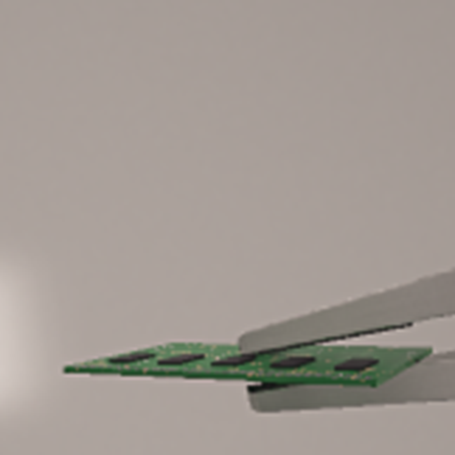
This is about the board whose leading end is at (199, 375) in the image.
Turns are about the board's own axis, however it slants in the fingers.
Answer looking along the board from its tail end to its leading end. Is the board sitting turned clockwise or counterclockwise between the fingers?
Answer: counterclockwise
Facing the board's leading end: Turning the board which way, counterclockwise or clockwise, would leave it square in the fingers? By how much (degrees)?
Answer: 11 deg counterclockwise
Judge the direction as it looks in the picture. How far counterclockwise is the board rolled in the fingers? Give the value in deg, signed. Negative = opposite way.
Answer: -11
